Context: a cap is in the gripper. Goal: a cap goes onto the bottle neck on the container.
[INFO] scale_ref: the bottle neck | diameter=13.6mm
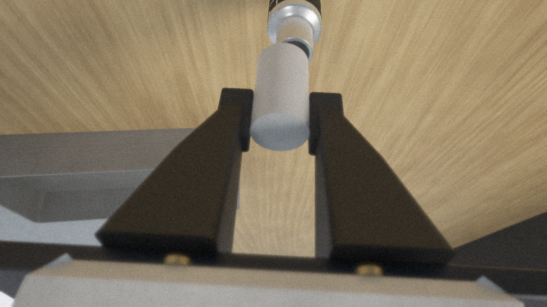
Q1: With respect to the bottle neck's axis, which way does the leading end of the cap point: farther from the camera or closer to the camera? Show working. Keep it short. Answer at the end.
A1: If it were straight, the cap would be seen about 37° from end-on
It's seen about 39° from end-on
Its rear end leans 39 - 37 = 2° farther from the camera, so its leading end points closer to the camera
So: Closer
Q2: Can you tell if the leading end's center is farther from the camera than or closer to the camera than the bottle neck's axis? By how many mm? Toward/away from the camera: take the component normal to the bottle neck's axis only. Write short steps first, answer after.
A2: Leading end at (282, 63), bottle neck at (293, 54)
Gap along the axis ≈ 5.5 mm
Pushed straight on, it lands at (283, 53)
Its miss has a component of 0.2 px closer to the camera
Scale that way ≈ 2.37 px/mm
Offset = 0.2 / 2.37 = 0.1 mm
So: 0.1 mm closer
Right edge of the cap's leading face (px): (308, 64)
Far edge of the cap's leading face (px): (282, 82)
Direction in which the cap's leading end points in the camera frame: [0.04, -0.80, 0.60]
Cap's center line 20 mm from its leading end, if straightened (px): (280, 102)
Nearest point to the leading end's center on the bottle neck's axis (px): (293, 64)
